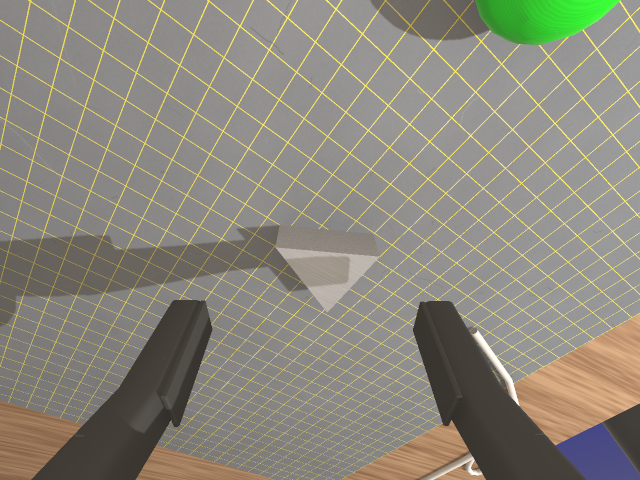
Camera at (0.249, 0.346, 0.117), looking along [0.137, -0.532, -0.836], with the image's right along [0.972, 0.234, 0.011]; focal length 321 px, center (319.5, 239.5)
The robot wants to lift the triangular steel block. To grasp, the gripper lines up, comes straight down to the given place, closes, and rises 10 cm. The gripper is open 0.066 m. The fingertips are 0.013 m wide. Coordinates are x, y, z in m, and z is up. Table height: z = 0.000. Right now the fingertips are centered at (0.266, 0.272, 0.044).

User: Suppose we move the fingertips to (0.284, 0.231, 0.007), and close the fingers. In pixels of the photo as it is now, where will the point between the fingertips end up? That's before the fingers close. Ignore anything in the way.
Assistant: (332, 320)

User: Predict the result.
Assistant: The fingers miss it, and close on air.
